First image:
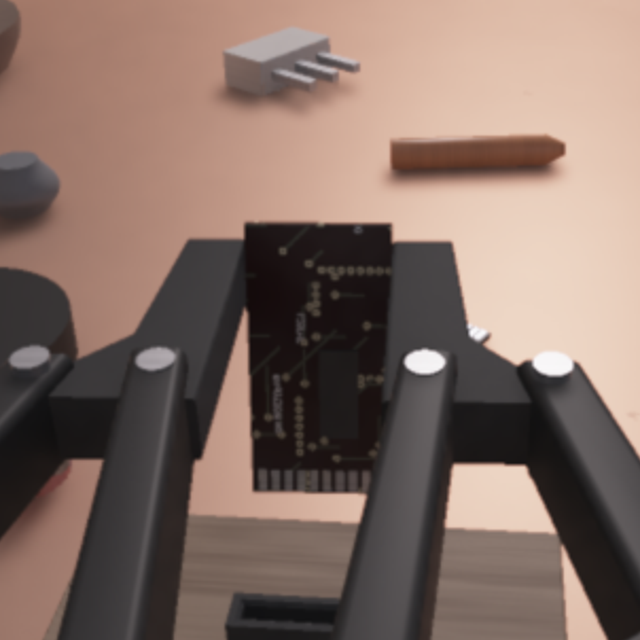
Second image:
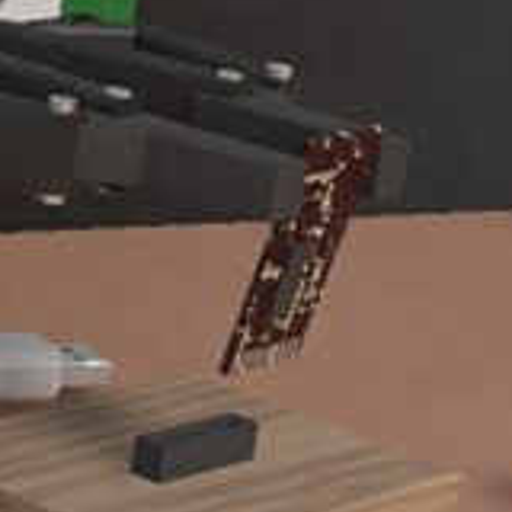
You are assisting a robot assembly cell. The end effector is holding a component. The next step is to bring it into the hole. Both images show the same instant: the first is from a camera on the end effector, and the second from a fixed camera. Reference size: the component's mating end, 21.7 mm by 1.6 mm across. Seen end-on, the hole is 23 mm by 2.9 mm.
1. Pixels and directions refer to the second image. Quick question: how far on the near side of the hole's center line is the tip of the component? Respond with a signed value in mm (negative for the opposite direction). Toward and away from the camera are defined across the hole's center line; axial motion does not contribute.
6.7
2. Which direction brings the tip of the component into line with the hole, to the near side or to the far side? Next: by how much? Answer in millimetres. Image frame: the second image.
6.7 mm to the far side
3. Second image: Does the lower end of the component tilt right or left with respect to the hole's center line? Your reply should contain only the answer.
left
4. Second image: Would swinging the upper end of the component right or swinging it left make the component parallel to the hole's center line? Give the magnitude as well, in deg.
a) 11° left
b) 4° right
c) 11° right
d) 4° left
a
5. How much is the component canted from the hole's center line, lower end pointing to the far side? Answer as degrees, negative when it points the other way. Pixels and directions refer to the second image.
8
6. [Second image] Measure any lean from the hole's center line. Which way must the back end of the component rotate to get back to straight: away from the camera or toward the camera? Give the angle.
Away from the camera, 8°
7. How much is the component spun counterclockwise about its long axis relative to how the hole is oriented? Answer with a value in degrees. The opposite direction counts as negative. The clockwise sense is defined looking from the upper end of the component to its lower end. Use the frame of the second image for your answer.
3
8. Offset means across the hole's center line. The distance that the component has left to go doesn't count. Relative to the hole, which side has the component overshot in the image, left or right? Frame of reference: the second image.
Right
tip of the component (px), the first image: [322, 491]
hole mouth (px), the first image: [315, 613]
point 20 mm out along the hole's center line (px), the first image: [309, 515]
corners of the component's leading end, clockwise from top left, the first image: [254, 488], [391, 490], [391, 495], [252, 492]
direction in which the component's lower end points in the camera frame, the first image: [-0.01, 0.96, 0.28]
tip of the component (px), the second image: [257, 364]
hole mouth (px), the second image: [198, 429]
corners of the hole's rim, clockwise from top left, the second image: [150, 437], [232, 416], [244, 421], [163, 441]
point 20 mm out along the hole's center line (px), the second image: [215, 319]
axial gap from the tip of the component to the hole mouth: 15.0 mm
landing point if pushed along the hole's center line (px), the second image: [244, 447]
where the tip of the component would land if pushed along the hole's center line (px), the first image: [326, 562]
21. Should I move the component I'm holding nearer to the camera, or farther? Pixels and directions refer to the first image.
I should move it nearer.
